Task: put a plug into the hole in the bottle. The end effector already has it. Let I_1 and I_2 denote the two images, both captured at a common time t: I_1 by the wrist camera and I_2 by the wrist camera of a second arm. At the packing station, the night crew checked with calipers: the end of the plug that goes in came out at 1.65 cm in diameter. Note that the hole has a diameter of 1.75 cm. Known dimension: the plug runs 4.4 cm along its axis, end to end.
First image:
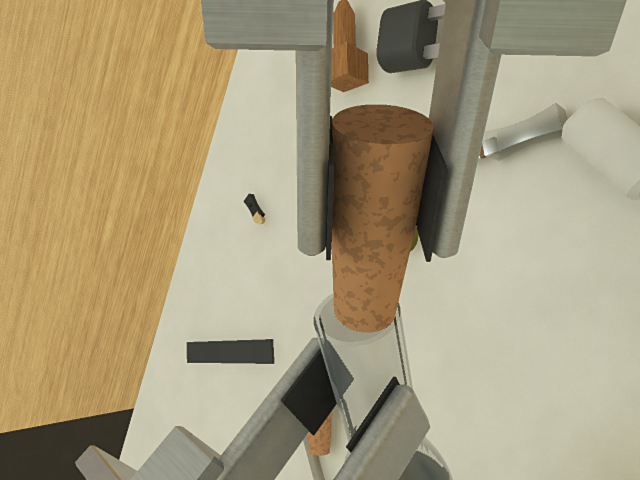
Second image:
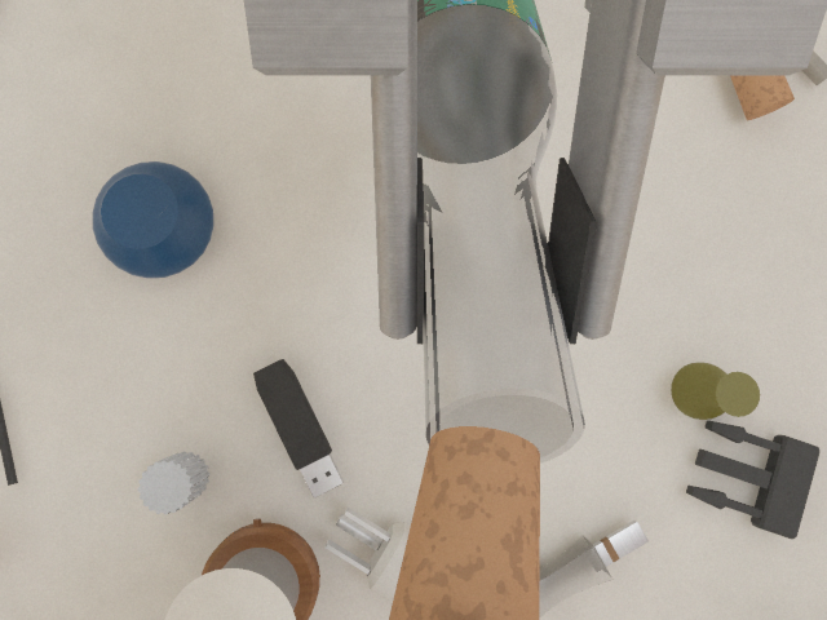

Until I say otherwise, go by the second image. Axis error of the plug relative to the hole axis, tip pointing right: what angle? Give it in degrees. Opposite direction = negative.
11.3

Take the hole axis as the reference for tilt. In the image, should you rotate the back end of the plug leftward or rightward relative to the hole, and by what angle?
Rightward, 11.3°

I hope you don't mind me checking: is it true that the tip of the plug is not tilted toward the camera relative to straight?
No

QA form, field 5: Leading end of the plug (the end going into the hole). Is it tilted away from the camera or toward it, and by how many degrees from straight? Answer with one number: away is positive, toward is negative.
-6.3°

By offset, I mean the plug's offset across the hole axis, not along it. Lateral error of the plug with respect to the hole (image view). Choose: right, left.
Left
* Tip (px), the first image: (364, 310)
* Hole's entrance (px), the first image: (356, 313)
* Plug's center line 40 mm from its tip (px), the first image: (380, 145)
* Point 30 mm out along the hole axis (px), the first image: (331, 202)
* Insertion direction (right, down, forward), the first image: [0.20, 0.81, 0.55]
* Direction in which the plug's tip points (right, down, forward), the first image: [-0.02, 0.81, 0.58]
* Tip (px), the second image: (484, 449)
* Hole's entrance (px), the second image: (504, 432)
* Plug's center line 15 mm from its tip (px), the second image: (469, 573)
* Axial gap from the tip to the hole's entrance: 2 mm
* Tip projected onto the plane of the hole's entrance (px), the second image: (483, 434)
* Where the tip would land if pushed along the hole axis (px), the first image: (366, 317)

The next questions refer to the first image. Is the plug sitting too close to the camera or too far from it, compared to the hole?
Too close

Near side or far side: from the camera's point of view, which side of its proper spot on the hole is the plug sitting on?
Near side
